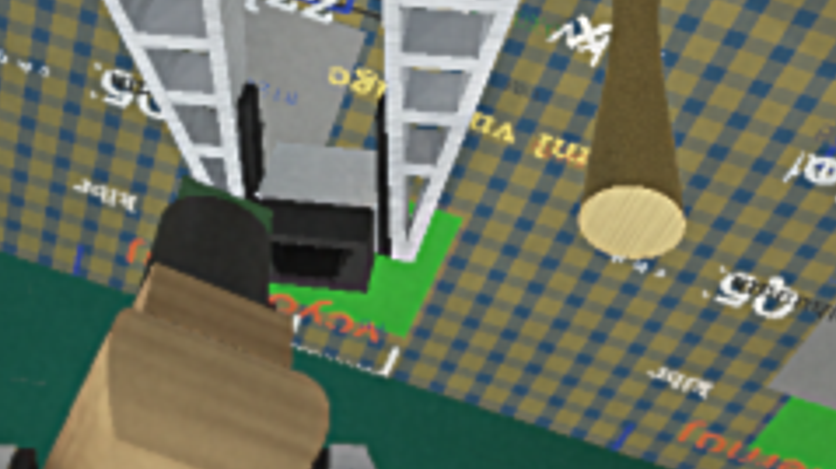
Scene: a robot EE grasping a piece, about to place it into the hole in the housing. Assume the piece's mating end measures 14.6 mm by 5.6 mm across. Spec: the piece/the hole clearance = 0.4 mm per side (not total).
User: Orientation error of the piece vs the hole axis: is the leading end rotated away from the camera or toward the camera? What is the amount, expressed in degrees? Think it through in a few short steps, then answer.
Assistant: If it were straight, the piece would be seen about 39° from end-on
It's seen about 30° from end-on
Its tail end leans 39 - 30 = 9° toward the camera, so its leading end points away from the camera
Answer: away, 9 degrees

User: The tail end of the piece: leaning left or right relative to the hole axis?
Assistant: right

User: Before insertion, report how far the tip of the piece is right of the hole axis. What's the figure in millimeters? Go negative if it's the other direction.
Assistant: -15.3

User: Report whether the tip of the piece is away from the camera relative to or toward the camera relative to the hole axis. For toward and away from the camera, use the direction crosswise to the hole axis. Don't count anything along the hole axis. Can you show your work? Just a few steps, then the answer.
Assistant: Leading end at (220, 206), hole at (305, 262)
Gap along the axis ≈ 9.7 mm
Pushed straight in, it lands at (236, 169)
Its miss has a component of 64.1 px toward the camera
Scale that way ≈ 4.98 px/mm
Offset = 64.1 / 4.98 = 12.9 mm
Answer: toward

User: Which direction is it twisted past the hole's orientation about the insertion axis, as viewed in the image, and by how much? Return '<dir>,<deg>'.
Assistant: clockwise,25
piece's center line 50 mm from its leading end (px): (182, 427)
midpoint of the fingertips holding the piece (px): (174, 467)
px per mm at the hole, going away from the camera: 4.8
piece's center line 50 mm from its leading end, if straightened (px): (112, 463)
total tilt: 12 degrees
